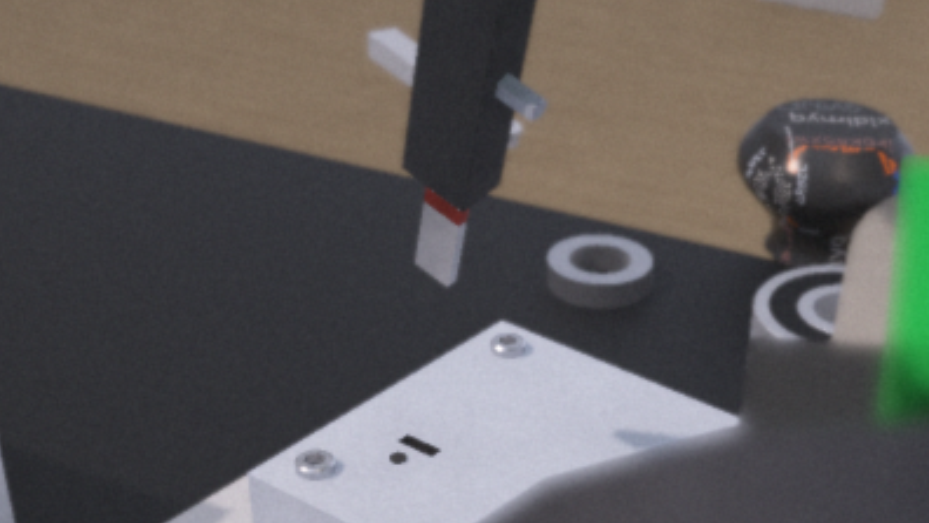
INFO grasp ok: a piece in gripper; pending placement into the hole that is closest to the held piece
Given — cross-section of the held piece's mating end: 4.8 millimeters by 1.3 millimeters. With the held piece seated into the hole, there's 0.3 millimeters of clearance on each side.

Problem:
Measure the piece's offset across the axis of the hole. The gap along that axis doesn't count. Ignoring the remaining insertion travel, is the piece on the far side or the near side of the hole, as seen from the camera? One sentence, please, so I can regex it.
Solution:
It is on the near side.
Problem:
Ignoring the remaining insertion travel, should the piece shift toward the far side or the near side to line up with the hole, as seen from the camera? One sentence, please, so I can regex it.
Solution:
It should shift toward the far side.
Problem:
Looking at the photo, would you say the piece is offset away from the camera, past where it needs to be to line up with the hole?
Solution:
No
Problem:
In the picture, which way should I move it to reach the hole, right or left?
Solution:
left
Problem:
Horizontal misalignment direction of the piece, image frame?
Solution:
right
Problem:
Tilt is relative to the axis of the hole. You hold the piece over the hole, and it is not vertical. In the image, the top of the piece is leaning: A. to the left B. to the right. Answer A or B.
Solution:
B
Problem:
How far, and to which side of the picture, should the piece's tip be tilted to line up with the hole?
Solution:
7° to the right
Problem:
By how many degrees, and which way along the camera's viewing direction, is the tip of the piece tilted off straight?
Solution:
21° away from the camera
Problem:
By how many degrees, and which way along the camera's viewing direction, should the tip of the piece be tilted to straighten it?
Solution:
21° toward the camera
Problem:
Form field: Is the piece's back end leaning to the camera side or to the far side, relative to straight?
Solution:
The back end leans 21° to the camera side.
